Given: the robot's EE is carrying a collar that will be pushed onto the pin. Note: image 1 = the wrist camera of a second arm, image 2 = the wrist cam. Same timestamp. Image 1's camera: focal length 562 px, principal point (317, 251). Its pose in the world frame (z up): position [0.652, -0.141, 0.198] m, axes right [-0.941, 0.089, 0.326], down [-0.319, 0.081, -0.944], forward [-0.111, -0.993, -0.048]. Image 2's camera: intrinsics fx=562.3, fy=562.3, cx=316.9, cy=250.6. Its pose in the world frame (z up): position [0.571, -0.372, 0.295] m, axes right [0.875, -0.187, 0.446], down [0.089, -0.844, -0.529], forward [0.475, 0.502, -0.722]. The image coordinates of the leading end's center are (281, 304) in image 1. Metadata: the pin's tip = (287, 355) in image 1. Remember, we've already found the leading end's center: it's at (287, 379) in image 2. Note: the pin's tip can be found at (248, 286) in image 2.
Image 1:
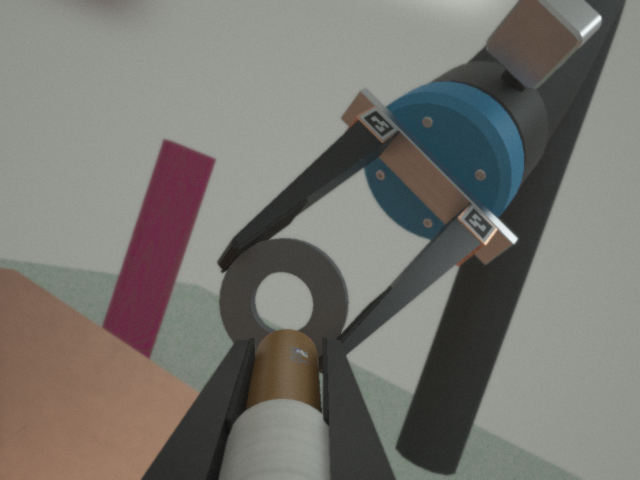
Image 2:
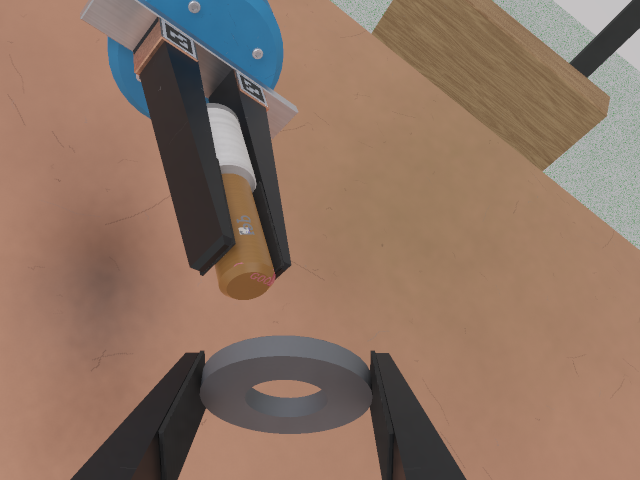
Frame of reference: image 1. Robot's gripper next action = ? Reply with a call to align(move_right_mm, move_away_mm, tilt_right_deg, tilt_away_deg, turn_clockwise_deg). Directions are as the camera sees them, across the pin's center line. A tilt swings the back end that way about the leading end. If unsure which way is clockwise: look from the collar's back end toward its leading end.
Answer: align(2.8, 3.0, -12, -10, 0)
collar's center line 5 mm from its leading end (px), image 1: (284, 301)
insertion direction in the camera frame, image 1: [0.03, 0.25, -0.97]
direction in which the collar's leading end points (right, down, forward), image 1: [-0.17, 0.06, -0.98]
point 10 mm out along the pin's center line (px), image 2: (255, 313)
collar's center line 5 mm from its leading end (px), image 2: (286, 397)
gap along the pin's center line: 0.0328 m
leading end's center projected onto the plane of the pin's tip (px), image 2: (261, 282)
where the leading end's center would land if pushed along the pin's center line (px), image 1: (277, 344)
